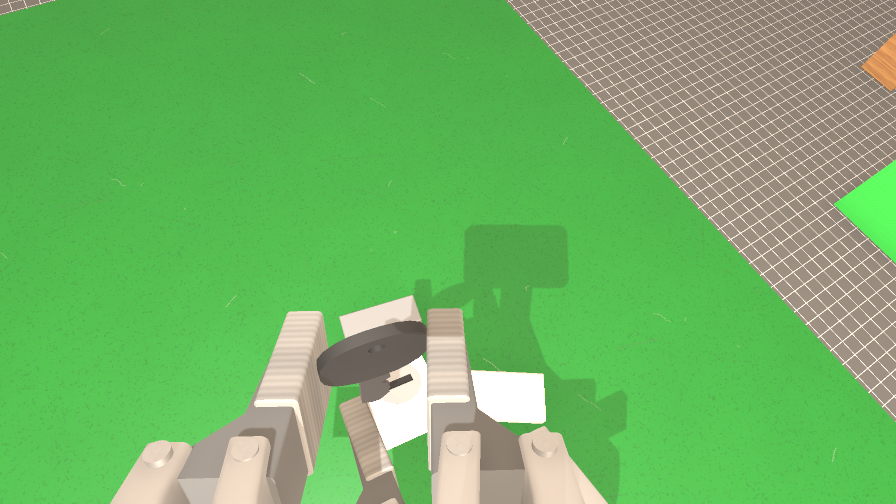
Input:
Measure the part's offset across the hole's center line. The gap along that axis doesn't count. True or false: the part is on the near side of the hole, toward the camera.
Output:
True
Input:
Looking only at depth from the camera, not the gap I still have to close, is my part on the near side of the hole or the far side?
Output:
It's on the near side.
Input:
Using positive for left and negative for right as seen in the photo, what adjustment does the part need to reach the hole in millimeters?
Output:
-7.8 mm
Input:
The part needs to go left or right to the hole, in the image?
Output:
Right
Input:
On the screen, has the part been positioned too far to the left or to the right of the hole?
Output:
It has been positioned too far to the left.
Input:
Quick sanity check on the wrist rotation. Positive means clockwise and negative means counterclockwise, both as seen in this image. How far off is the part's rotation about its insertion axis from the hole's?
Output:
4°
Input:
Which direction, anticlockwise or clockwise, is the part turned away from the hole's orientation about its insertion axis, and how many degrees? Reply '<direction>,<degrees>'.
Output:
clockwise,4
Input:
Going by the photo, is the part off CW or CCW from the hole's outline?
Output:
It's off 4° CW.
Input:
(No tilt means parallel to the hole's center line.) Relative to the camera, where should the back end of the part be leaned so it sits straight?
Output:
Away from the camera
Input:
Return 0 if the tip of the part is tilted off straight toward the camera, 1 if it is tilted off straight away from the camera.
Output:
1
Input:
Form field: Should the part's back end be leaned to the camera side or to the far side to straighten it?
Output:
The back end should be leaned 13° to the far side.
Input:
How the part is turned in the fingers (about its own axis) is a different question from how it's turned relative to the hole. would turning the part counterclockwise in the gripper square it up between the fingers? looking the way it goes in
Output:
no
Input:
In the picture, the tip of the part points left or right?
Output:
left
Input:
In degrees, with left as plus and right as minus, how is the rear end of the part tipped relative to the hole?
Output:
-3°
